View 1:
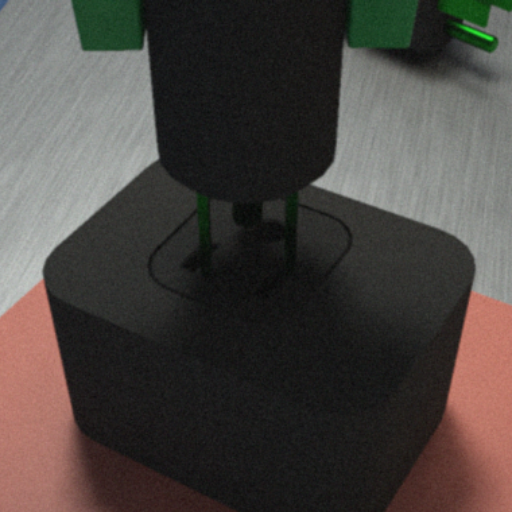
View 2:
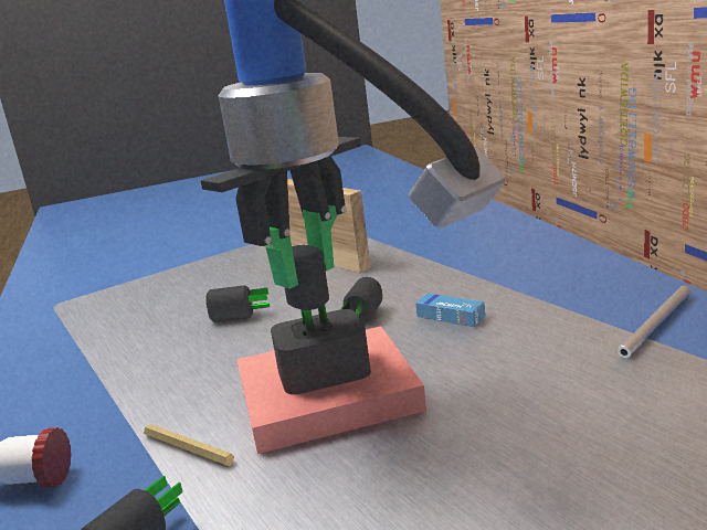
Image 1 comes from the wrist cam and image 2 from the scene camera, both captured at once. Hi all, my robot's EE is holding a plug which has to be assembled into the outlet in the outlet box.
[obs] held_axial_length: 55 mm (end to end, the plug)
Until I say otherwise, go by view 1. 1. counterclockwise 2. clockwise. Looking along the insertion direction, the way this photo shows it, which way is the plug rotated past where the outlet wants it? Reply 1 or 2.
1

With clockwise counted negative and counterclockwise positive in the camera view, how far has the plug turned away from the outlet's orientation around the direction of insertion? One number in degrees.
+32°

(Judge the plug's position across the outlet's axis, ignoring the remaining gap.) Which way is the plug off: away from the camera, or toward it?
toward

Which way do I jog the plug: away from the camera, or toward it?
away

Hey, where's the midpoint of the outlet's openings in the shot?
x=251, y=250

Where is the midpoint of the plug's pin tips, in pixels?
x=248, y=243

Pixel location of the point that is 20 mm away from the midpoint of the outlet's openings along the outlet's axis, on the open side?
x=250, y=141

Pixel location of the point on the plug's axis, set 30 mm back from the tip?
x=245, y=66

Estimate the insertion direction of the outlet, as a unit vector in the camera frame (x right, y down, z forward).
[0.01, 0.66, 0.75]

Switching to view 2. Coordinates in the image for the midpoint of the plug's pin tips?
x=312, y=326

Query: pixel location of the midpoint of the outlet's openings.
x=312, y=328

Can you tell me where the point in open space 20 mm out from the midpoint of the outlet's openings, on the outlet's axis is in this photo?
x=308, y=301

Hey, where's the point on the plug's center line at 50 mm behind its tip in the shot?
x=301, y=257

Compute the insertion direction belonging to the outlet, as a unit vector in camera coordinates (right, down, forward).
[0.13, 0.93, 0.34]

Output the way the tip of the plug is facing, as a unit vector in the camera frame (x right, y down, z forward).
[0.13, 0.93, 0.34]

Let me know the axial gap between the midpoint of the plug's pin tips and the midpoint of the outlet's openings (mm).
2.2 mm

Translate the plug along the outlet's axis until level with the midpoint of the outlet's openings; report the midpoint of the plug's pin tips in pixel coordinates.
x=312, y=328

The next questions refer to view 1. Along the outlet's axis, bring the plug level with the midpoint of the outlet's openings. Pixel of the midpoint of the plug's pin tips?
x=248, y=254

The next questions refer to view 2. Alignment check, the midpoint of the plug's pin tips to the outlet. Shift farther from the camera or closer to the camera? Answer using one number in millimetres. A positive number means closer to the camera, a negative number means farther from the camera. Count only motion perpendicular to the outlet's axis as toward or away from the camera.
-1.1
